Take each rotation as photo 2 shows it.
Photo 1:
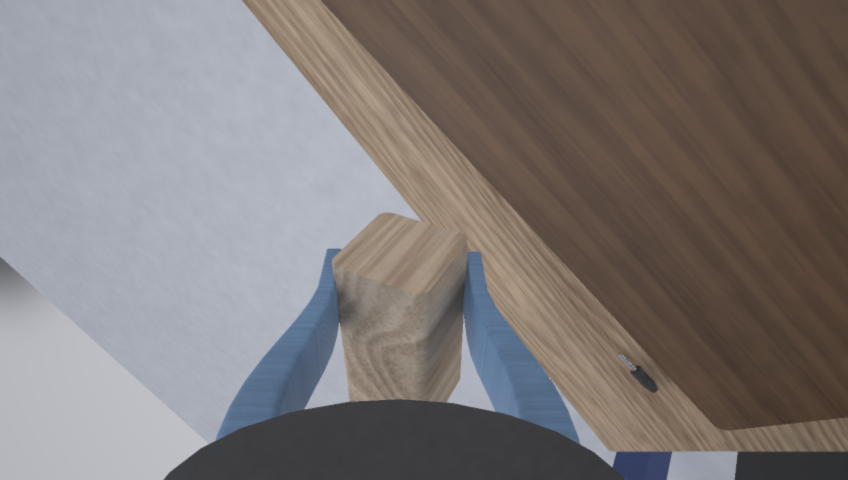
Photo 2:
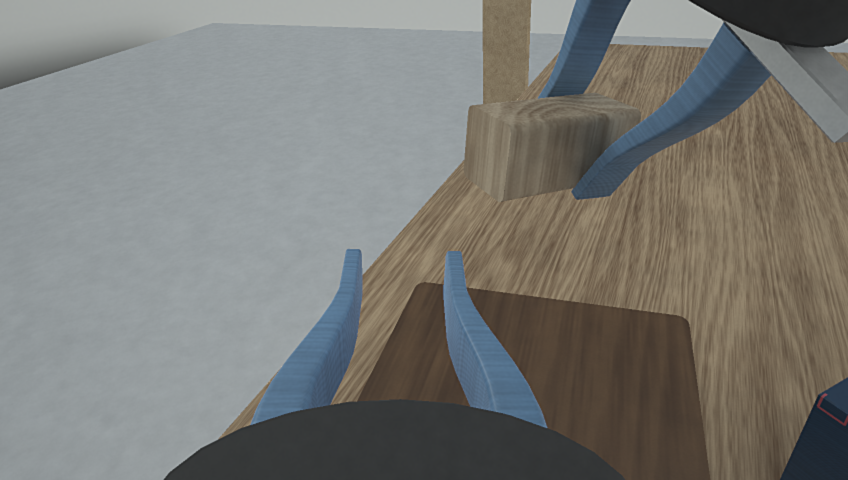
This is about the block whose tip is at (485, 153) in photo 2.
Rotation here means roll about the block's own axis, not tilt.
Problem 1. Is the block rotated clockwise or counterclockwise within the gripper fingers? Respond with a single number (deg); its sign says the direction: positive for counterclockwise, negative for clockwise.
28

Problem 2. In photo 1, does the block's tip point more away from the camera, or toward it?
away

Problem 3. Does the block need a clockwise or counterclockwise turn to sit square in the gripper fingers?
clockwise
